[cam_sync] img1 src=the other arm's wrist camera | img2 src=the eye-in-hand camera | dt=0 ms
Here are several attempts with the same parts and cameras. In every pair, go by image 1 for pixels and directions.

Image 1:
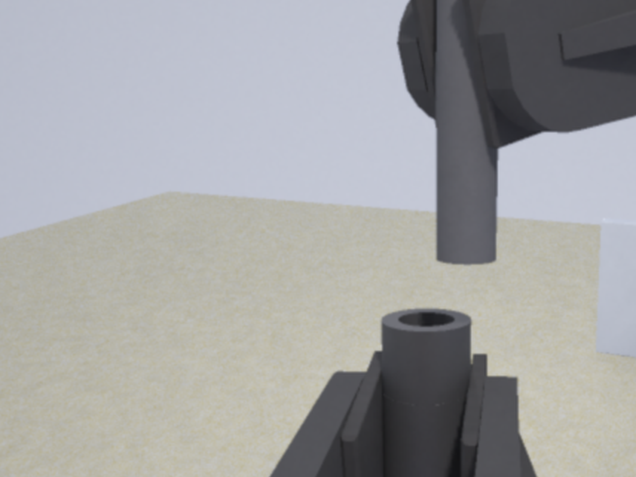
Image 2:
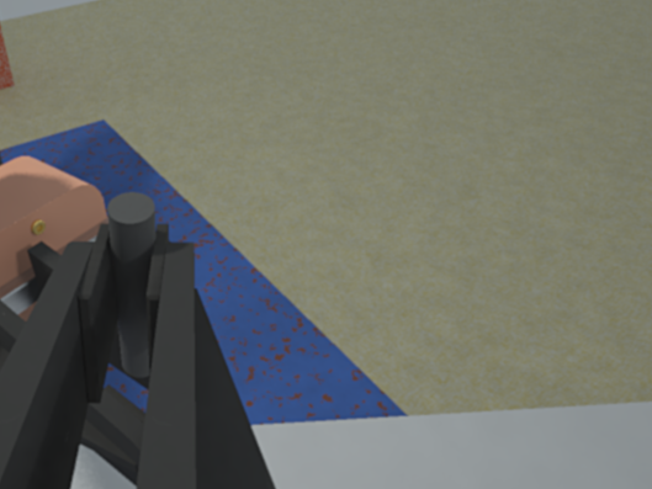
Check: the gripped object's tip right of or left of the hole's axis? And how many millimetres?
5 mm right
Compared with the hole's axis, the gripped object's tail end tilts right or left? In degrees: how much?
0°
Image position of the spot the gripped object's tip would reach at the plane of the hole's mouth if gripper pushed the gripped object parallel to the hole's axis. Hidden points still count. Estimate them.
(465, 331)
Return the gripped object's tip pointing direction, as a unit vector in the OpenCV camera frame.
[-0.01, 0.98, 0.21]

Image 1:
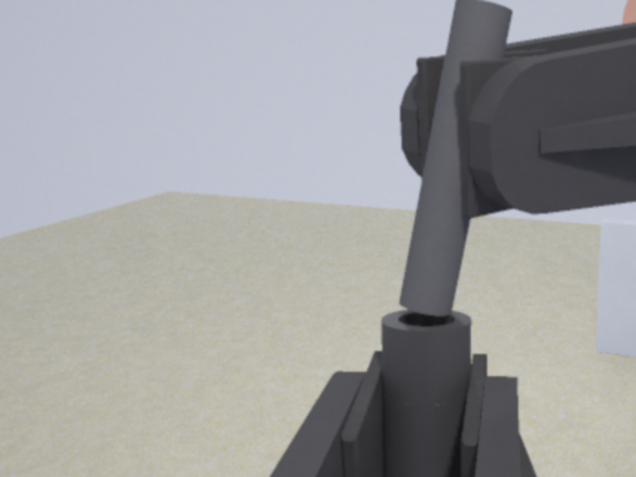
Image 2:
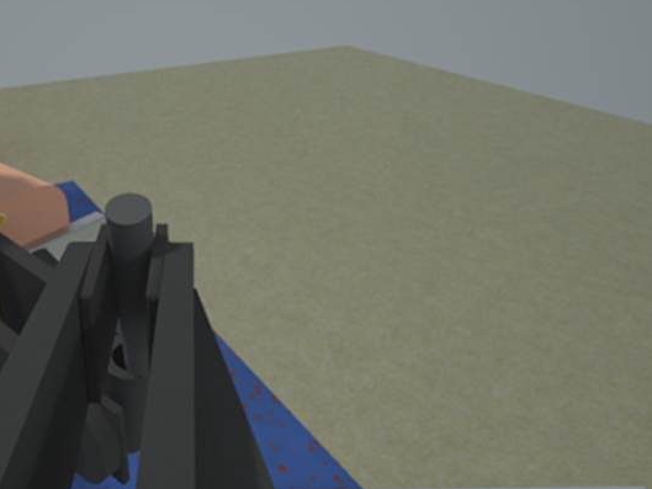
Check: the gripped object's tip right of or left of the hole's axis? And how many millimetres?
0 mm
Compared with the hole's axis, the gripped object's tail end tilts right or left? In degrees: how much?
11° right
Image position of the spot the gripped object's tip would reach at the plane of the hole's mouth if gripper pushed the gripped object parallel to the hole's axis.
(425, 313)
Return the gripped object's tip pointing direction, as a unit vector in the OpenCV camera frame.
[-0.20, 0.96, 0.20]

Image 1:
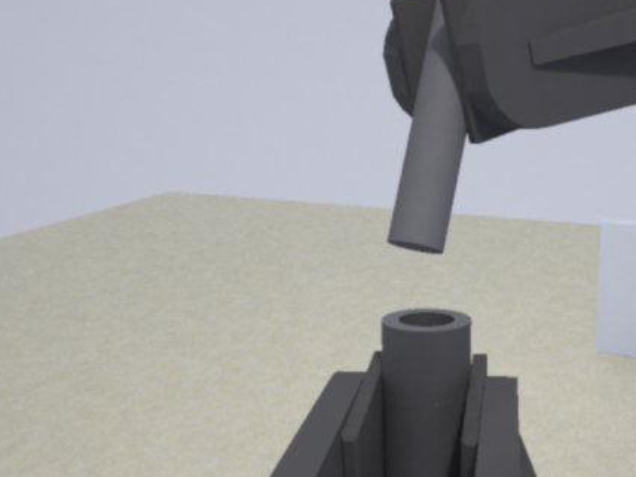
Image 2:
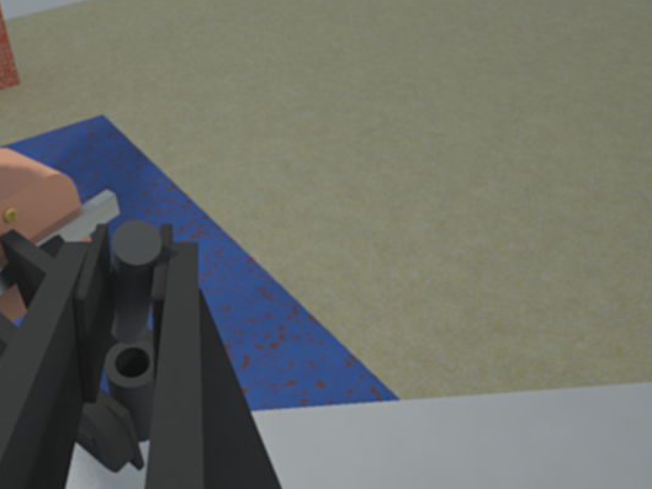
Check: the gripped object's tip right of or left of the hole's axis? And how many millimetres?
2 mm left
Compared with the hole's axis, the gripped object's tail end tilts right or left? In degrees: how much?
11° right
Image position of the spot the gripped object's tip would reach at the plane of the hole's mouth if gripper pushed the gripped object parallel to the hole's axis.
(415, 321)
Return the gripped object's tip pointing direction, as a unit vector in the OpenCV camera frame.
[-0.19, 0.98, -0.10]

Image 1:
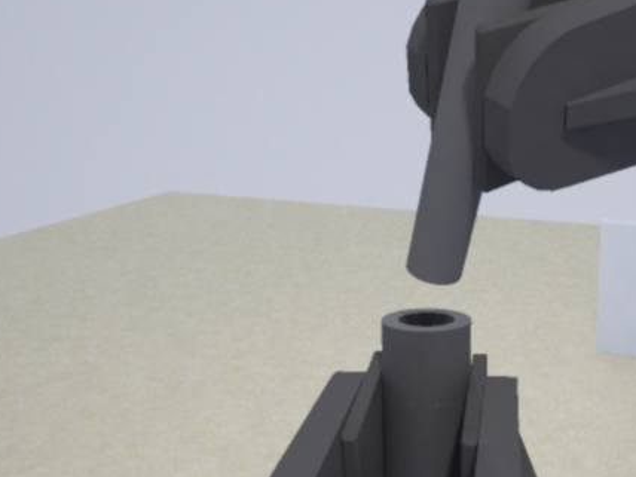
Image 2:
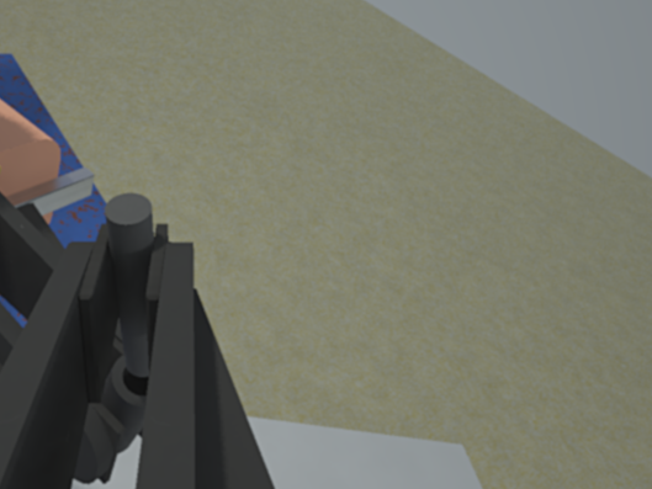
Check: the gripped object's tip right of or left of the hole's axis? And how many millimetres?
1 mm right
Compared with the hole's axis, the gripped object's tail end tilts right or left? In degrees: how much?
11° right
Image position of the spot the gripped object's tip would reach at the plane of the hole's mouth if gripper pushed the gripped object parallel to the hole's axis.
(433, 321)
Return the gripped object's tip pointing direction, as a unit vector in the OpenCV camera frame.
[-0.22, 0.84, 0.50]

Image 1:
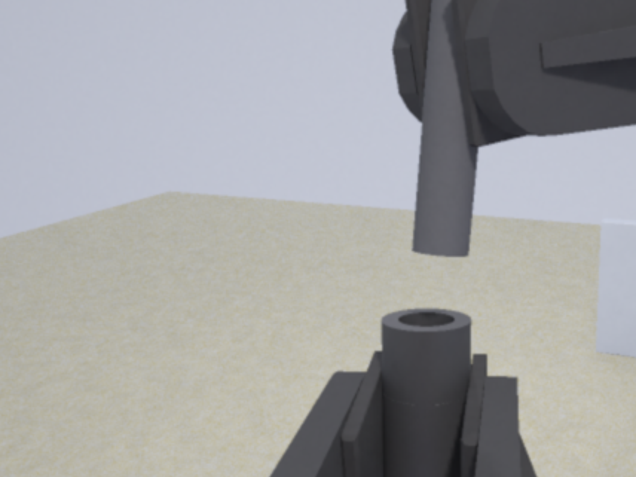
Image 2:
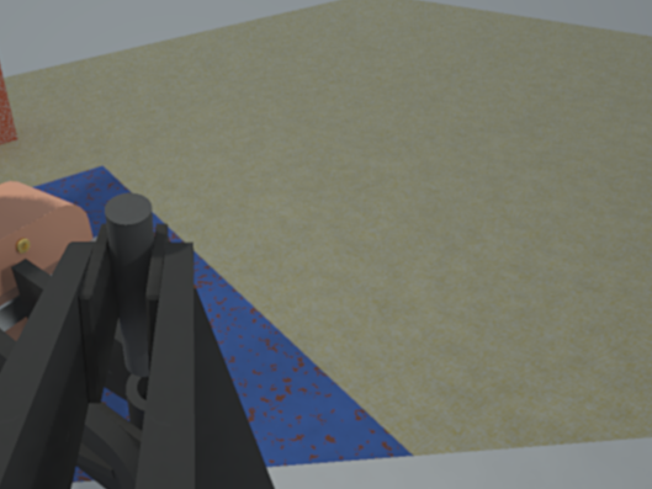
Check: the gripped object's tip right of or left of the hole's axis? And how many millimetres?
2 mm right
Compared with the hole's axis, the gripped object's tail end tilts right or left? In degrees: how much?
5° right
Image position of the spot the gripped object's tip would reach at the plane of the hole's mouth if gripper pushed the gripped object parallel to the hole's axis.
(440, 320)
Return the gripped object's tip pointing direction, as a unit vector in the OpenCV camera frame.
[-0.09, 0.98, 0.15]

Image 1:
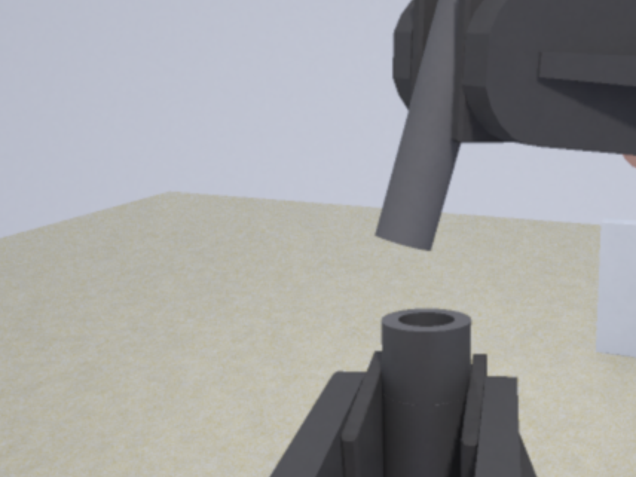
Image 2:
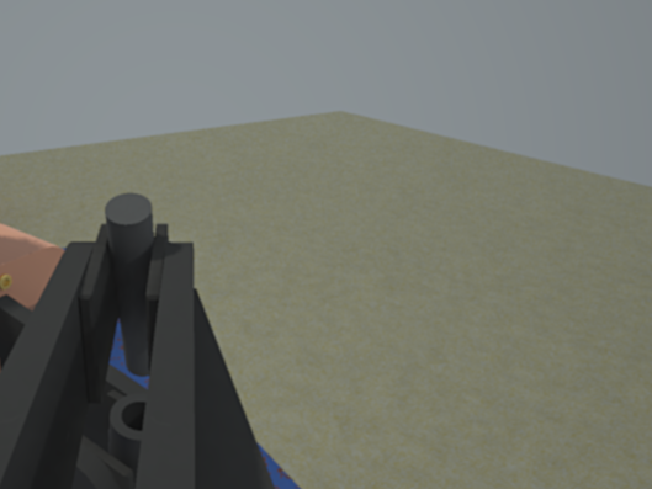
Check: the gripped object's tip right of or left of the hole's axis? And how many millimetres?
3 mm left
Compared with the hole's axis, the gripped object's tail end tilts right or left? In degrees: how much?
16° right
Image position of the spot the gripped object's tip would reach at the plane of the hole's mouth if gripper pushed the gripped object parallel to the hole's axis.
(403, 323)
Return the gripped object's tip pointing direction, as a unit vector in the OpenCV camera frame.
[-0.28, 0.95, 0.12]
